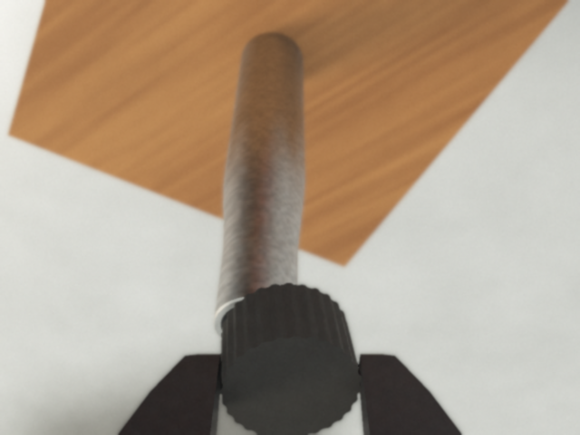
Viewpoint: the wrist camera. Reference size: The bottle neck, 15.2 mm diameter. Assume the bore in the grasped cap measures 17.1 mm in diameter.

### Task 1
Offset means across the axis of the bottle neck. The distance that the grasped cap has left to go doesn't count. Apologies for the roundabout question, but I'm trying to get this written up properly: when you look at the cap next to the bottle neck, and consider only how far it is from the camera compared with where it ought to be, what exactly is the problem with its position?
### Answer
It's too close to the camera
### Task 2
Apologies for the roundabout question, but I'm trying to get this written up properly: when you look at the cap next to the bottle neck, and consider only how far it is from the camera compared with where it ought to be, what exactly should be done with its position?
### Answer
Move it farther from the camera
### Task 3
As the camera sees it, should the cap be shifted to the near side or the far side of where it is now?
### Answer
the far side
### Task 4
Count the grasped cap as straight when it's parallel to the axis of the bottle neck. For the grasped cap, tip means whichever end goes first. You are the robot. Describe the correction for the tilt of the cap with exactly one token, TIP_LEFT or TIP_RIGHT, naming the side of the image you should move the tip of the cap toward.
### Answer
TIP_RIGHT
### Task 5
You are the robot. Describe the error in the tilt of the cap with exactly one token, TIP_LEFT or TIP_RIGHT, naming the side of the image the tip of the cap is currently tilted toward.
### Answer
TIP_LEFT
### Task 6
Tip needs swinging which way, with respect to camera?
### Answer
Toward the camera.
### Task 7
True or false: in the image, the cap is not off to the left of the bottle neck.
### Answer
True
